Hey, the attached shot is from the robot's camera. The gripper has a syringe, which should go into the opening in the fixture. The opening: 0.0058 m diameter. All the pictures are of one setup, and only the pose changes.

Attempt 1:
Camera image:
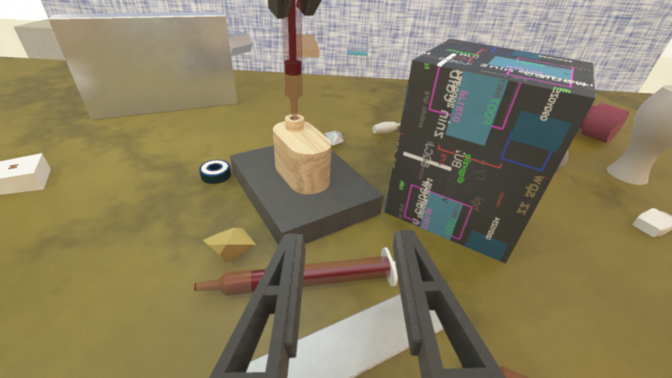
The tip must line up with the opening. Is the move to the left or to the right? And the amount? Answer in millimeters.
0.0 mm

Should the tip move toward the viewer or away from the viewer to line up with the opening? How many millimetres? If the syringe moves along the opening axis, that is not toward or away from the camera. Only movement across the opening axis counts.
0.0 mm

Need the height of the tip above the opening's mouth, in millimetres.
1.8 mm

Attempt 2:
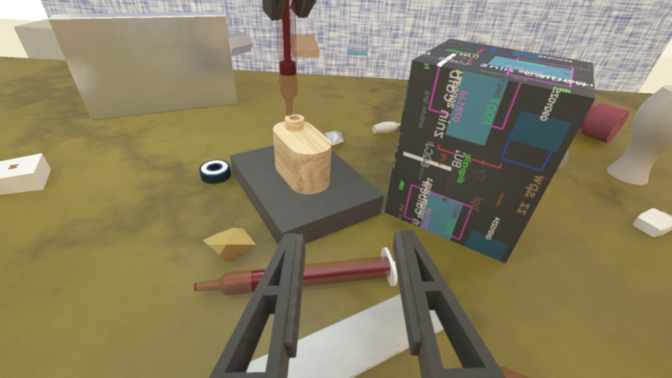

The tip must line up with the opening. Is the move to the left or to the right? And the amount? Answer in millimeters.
Right, 2.9 mm

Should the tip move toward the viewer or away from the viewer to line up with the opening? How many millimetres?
Toward, 4.3 mm

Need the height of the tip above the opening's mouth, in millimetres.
0.1 mm

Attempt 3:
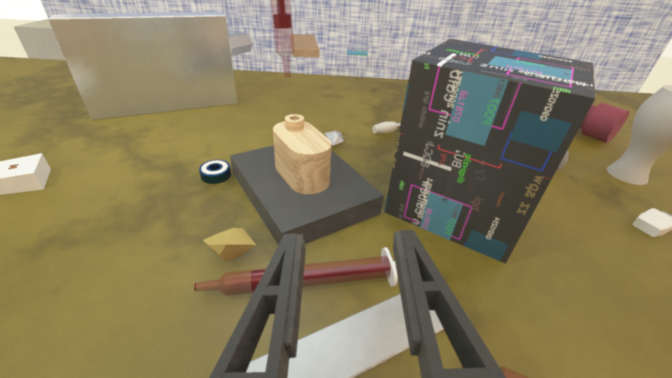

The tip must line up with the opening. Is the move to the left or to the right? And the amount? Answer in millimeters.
Right, 3.0 mm

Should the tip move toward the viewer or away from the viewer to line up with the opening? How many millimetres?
Toward, 1.2 mm

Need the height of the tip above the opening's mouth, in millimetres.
23.7 mm
